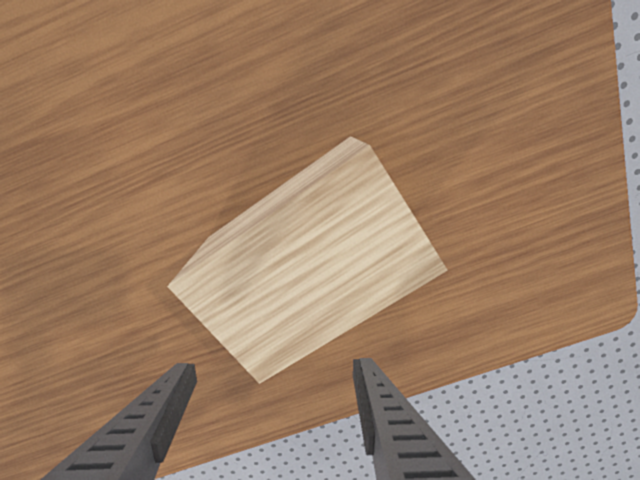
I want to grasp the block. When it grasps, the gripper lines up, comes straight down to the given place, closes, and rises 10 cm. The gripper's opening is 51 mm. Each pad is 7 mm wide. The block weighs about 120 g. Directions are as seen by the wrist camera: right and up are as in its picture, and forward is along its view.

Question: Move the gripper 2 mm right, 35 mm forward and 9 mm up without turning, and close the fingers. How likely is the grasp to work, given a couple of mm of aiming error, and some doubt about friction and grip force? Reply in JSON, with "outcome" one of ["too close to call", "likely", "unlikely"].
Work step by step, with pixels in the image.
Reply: Open fingertips: (229, 320) and (349, 317)
Their height above the table: 27 mm
Way in: clear.
The fingers overlap it by 24 mm from their tips.
They meet a corner or a slope.
That's too steep for friction to hold.
Answer: {"outcome": "unlikely"}

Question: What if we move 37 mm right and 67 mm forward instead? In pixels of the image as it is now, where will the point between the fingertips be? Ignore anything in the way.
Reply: (362, 322)
